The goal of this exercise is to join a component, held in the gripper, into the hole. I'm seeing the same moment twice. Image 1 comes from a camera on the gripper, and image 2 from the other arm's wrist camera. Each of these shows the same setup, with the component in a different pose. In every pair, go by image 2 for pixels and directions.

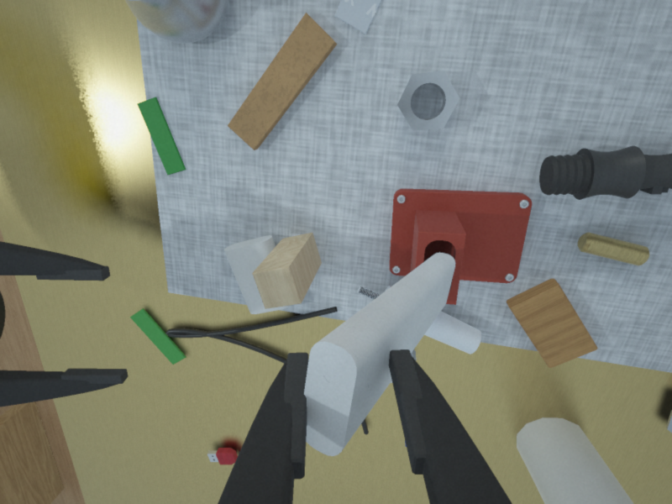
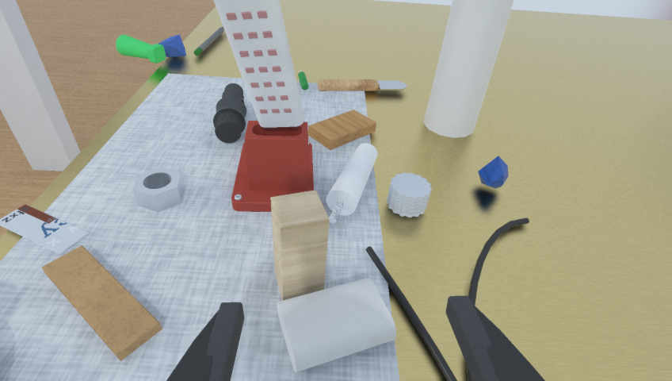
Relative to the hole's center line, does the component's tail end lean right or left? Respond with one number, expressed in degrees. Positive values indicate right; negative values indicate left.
-10.4

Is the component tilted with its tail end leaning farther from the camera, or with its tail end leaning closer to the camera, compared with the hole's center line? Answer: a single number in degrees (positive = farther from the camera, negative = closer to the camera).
-18.7

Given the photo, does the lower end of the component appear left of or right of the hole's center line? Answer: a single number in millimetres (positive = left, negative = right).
-3.4

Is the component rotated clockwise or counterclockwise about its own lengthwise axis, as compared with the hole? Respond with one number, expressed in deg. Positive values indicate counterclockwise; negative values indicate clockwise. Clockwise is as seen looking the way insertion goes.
-5.7
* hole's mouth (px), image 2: (277, 129)
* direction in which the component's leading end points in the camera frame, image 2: [0.08, 0.51, 0.86]

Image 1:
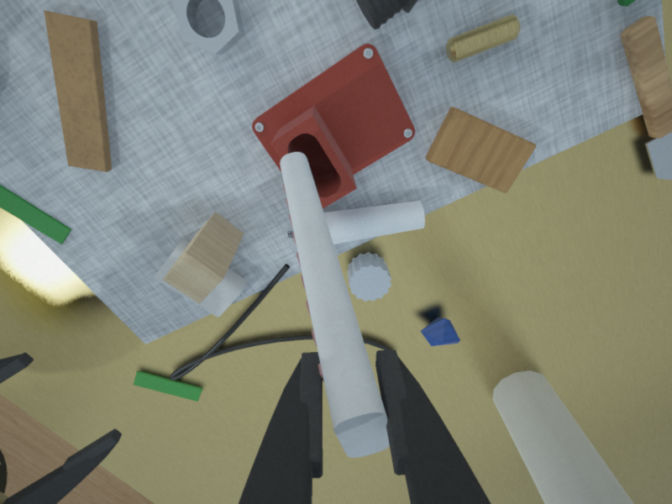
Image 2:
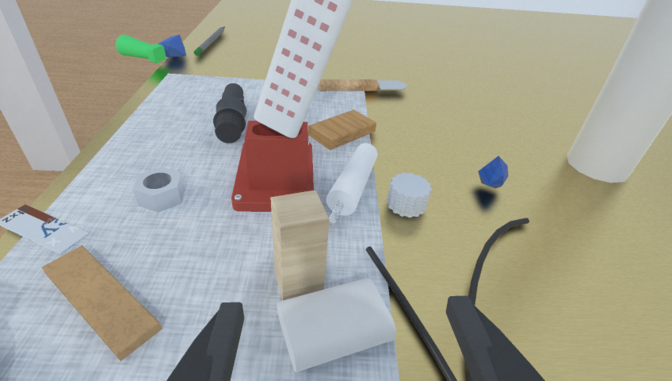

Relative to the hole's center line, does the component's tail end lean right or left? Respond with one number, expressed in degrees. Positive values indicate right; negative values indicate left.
19.5

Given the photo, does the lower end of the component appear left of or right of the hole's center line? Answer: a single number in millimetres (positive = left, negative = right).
0.8

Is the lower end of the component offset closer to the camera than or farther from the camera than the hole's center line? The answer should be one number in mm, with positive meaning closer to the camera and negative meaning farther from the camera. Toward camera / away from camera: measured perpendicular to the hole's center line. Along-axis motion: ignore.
9.7

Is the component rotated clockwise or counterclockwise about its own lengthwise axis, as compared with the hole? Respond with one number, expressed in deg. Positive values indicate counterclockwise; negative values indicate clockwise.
-19.2
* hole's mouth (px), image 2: (277, 129)
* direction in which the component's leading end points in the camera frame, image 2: [-0.39, 0.73, 0.56]

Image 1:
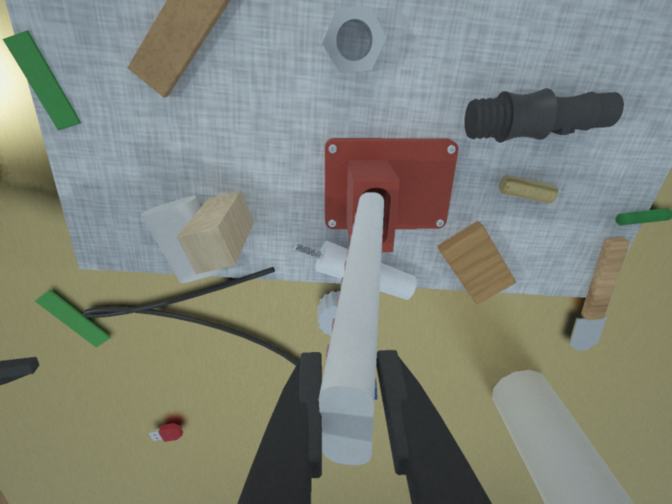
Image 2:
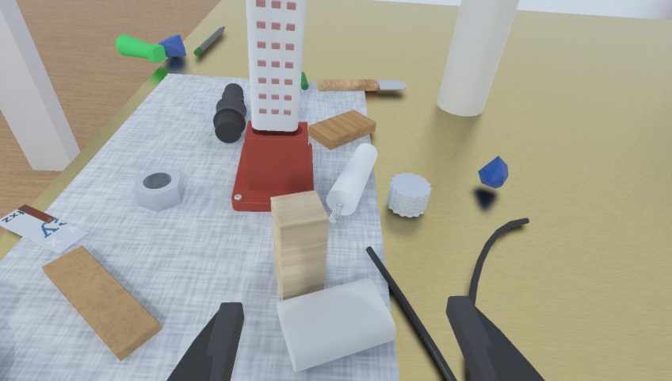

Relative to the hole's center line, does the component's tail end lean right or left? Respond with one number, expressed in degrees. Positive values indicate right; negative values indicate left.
2.2

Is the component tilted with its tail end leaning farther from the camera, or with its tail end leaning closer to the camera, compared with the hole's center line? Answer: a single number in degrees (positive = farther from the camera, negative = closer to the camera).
-9.7

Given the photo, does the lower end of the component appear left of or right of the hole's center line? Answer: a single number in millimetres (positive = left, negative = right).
1.5

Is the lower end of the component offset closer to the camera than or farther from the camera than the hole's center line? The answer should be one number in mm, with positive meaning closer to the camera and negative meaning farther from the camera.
2.8

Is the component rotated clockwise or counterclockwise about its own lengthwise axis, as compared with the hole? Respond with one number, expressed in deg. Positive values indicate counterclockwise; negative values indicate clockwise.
1.6
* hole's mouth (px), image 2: (277, 129)
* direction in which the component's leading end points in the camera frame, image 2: [-0.12, 0.65, 0.75]

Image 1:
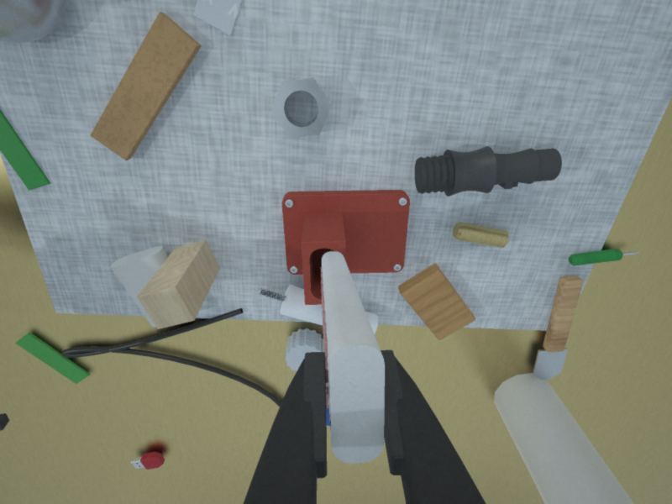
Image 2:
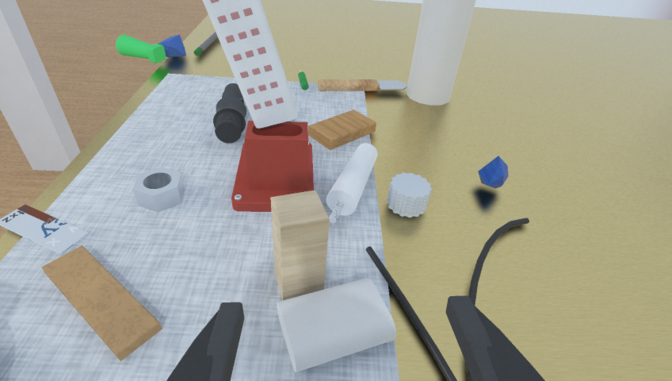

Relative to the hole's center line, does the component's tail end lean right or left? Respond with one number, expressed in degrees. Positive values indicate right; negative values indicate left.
-17.1

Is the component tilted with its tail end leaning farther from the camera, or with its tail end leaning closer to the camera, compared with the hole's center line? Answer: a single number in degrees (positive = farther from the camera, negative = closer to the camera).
2.6

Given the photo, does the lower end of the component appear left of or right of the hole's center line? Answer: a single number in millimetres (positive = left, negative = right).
0.2

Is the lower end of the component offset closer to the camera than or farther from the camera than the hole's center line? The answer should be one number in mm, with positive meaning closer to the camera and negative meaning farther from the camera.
-5.6

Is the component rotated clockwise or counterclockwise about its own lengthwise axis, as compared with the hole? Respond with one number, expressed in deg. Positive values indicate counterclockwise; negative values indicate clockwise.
0.0
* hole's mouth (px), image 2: (277, 129)
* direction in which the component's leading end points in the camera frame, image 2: [0.24, 0.75, 0.61]
